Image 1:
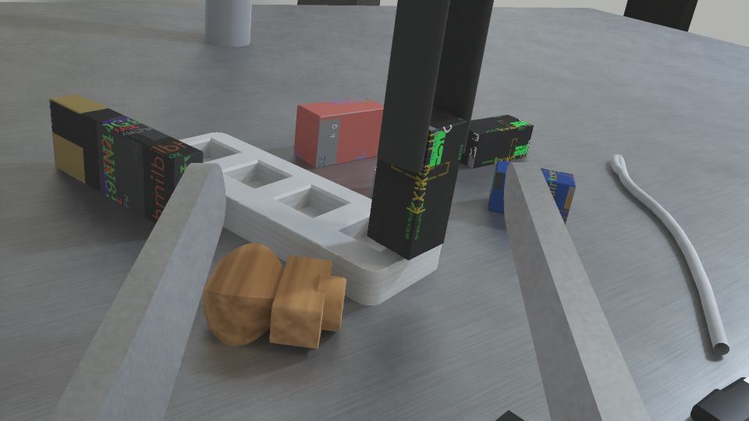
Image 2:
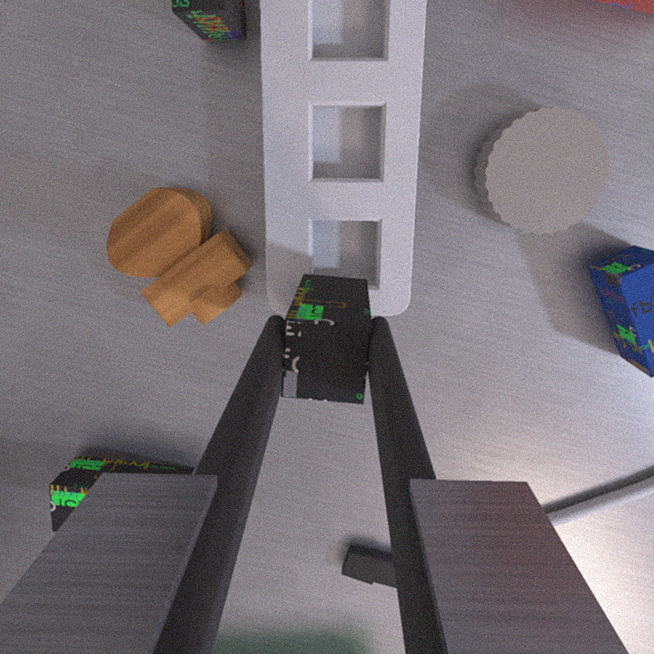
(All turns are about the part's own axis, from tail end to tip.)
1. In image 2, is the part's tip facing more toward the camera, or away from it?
away
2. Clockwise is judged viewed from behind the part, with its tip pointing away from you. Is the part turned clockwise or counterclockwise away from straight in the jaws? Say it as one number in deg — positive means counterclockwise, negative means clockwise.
-4
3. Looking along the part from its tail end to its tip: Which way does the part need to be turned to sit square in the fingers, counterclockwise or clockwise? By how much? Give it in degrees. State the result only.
4 degrees counterclockwise
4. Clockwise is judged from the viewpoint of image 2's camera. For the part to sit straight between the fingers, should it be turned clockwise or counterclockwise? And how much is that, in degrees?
4 degrees counterclockwise
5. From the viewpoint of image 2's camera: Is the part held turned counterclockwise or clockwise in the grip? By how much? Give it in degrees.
4 degrees clockwise
